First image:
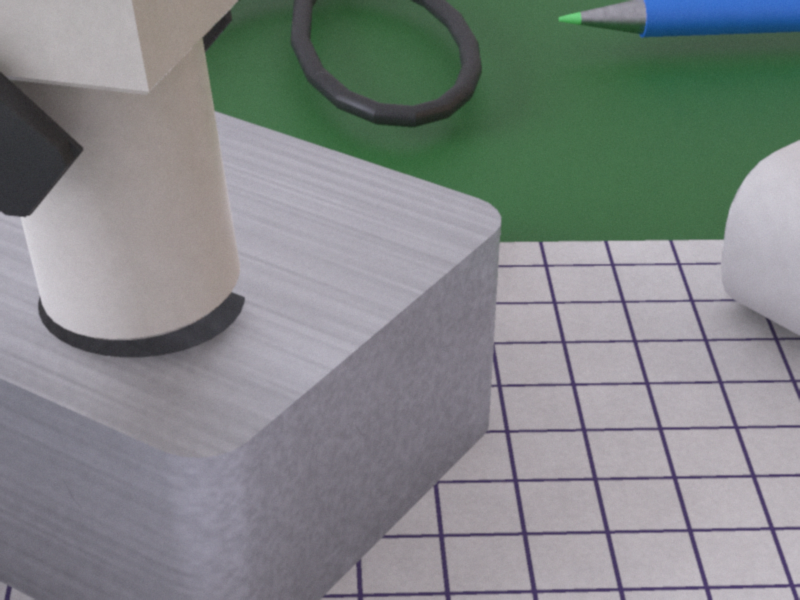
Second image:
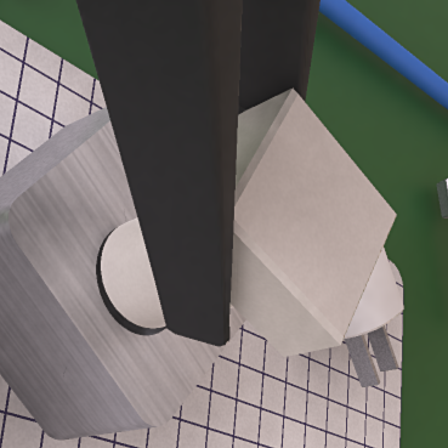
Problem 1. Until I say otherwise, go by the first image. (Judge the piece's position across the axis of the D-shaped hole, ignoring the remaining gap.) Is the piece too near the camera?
No
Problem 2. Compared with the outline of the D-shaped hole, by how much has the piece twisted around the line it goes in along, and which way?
Anticlockwise, 12°.
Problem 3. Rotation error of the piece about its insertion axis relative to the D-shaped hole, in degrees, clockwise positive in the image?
-12
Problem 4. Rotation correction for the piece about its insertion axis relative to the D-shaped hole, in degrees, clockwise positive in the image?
+12
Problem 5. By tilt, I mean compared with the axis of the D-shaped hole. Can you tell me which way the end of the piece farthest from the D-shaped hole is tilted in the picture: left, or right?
Left
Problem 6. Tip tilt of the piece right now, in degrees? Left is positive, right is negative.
-6°
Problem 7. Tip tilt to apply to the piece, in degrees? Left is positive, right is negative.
+6°
